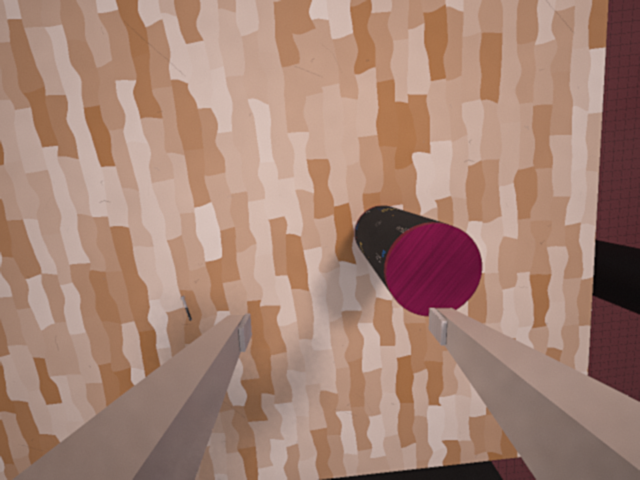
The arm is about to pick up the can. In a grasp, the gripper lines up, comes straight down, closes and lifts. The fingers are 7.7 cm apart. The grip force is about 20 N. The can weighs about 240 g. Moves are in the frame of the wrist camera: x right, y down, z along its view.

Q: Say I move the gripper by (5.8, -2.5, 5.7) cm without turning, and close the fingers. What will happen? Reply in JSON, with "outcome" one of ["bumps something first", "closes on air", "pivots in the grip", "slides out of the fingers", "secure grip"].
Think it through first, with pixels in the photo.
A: Open fingertips: (366, 258) and (490, 254)
Their height above the table: 11.1 cm
Way in: clear.
The fingers overlap it by 2.3 cm from their tips.
Width at the pads: 5.3 cm
Once gripped, the pads press on it head-on.
Weight: about 240 g
Center of mass: (400, 246), 0.3 cm horizontally from the middle of where it's gripped
The pads can hold that.
Answer: {"outcome": "secure grip"}

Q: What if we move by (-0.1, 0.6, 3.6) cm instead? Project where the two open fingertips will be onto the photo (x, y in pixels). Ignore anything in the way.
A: (264, 316) and (404, 311)

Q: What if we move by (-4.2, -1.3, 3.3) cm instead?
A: (186, 283) and (329, 279)

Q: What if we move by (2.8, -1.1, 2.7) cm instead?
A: (317, 288) and (465, 284)

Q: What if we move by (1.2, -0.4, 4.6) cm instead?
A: (290, 296) and (422, 292)

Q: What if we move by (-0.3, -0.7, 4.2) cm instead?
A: (262, 291) and (398, 287)

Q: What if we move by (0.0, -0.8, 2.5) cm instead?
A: (262, 296) and (411, 291)

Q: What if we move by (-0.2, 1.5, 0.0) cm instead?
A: (247, 358) and (424, 352)
